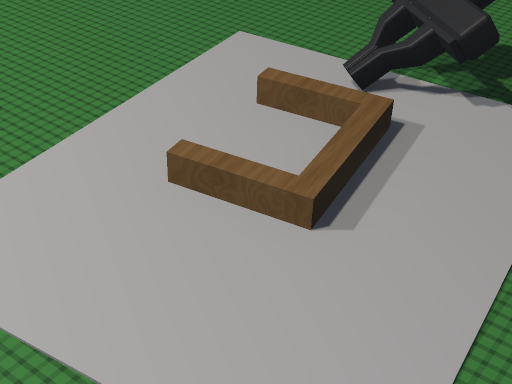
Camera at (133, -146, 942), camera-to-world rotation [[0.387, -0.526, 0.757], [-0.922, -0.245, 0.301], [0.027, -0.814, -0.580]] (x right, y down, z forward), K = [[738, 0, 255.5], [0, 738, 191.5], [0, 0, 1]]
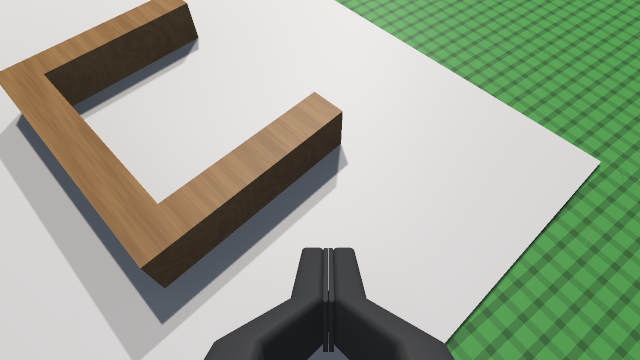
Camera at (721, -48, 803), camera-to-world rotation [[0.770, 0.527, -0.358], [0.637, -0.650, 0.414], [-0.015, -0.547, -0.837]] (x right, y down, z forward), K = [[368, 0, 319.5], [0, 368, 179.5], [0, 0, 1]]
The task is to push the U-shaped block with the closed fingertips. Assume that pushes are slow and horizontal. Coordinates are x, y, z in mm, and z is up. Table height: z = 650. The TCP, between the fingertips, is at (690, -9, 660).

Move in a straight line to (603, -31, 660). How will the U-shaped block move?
It slides, and turns clockwise by about 10° (seen from above).

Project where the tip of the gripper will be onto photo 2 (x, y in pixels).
(150, 191)

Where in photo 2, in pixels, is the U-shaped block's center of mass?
(142, 125)

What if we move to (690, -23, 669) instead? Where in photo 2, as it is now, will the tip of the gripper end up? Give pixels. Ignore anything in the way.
(303, 291)

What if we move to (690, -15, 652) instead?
(318, 289)

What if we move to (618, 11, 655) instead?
(242, 156)

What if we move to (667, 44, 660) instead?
(359, 159)

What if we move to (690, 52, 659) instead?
(409, 173)

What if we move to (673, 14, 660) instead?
(330, 207)
